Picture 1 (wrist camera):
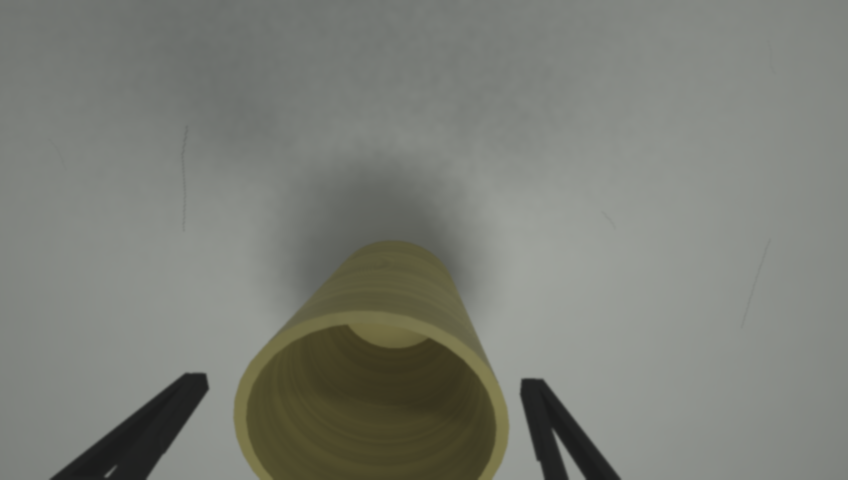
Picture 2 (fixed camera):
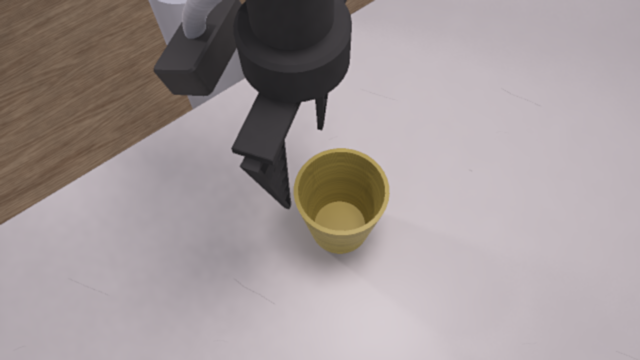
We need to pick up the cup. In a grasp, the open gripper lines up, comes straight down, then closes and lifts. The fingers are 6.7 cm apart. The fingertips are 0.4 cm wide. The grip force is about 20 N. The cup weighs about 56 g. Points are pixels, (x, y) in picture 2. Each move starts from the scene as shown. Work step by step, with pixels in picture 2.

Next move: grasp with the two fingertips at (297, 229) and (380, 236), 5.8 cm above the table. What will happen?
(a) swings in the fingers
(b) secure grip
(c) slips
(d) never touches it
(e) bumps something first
Way in: clear.
The fingers overlap it by 2.1 cm from their tips.
They meet a corner or a slope.
That's too steep for friction to hold.
Answer: c

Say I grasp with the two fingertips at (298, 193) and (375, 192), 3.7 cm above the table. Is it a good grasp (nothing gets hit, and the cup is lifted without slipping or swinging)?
Way in: a finger hits the cup at (379, 168).
Answer: No.
